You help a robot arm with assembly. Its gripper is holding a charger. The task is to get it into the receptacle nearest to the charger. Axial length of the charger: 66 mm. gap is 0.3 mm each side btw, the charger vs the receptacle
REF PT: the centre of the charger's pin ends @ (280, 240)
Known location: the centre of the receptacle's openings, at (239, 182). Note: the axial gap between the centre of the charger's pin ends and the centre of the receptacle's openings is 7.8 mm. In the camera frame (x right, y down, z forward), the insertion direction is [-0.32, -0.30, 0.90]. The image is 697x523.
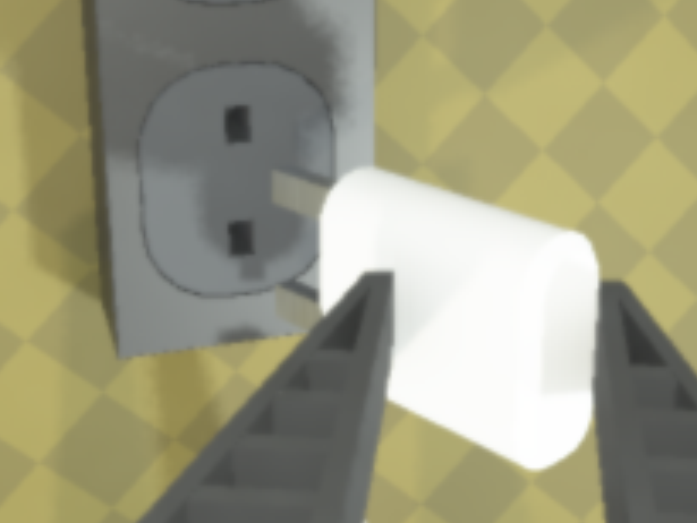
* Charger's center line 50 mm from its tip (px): (488, 325)
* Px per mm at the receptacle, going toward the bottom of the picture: 5.2
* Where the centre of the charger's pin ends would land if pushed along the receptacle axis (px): (270, 225)
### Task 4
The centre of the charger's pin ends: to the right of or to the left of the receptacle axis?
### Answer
Right
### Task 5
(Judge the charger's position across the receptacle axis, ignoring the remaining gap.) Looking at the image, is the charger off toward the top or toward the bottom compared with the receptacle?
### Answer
It's off toward the bottom of the image.
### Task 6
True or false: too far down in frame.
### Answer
True
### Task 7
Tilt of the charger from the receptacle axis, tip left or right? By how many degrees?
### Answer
Left, 25.9°
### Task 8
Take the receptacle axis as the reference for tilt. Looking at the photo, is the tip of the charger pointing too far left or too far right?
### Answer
It's pointing too far left.
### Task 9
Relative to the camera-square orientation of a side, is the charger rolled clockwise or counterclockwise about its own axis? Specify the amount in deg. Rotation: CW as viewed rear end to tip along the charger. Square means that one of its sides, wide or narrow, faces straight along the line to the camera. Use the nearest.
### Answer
Counterclockwise, 31.8°
